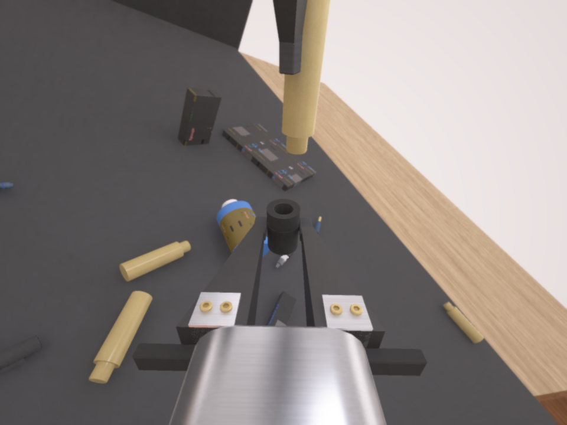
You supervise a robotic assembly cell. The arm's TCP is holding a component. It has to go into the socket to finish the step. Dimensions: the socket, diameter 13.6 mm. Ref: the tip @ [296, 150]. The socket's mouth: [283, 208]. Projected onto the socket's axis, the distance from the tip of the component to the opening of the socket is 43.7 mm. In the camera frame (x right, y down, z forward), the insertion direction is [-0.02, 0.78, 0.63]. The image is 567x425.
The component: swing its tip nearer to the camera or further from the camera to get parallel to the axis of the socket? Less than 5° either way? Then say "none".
none
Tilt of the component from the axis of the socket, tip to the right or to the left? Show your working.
Tip at [296, 150]
50 mm back along its center line: [305, 45]
If it were straight, that would be at [302, 45]
The difference has a component of 3.1 px to the right
At about 2.2 px/mm, that's 3.1 / 2.2 = 1.4 mm
Its rear end leans asin(1.4 / 50) = 2° that way, so its tip points to the left
Answer: Left
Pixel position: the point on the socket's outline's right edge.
[293, 208]
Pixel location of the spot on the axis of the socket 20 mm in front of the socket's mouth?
[284, 183]
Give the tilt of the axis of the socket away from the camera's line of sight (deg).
54°
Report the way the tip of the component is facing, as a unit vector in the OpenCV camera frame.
[-0.05, 0.78, 0.62]
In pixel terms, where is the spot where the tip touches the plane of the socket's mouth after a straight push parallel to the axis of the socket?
[292, 210]
